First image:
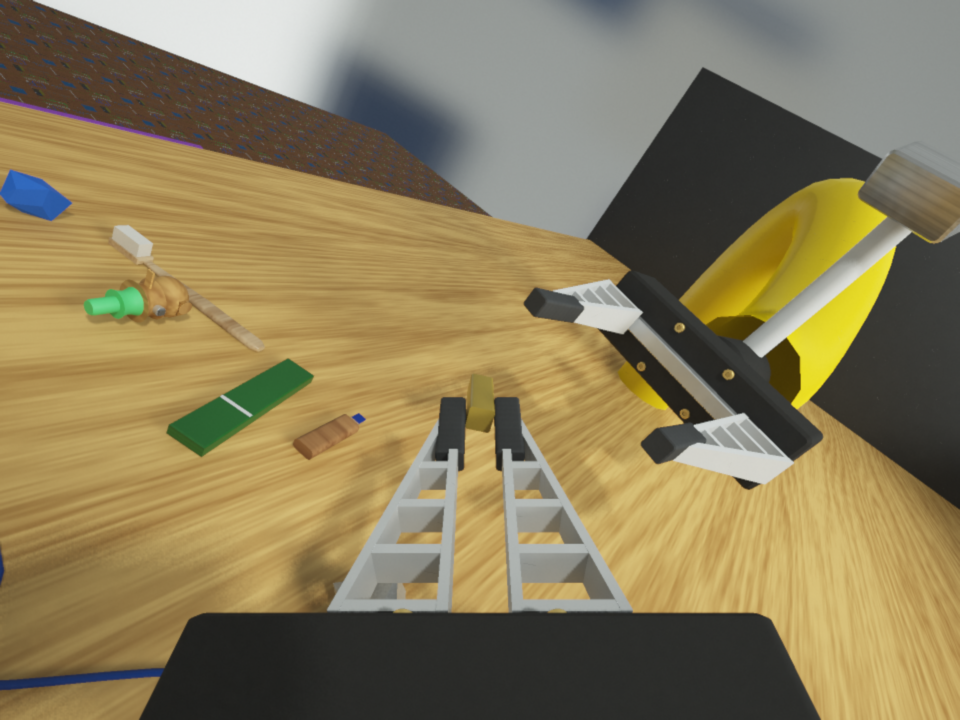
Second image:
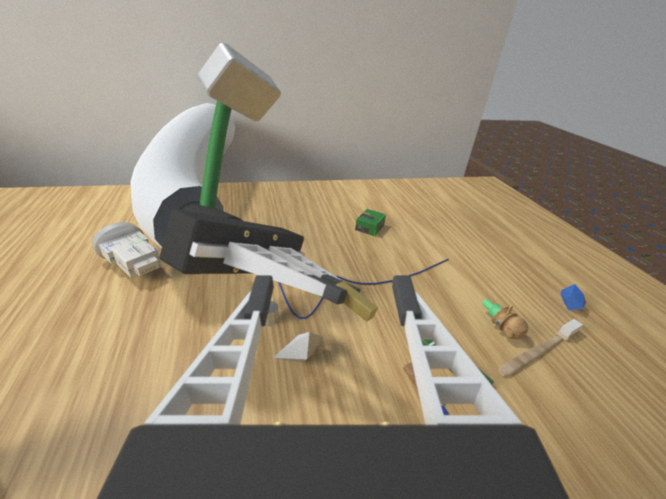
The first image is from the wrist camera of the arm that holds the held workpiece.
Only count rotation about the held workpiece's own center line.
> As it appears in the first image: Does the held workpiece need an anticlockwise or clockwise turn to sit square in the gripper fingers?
anticlockwise

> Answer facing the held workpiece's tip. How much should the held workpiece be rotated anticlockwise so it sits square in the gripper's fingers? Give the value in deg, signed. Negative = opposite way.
-13

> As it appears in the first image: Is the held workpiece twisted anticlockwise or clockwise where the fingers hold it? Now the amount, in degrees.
clockwise, 13°

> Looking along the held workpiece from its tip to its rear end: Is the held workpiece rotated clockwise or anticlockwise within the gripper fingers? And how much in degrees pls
anticlockwise, 13°
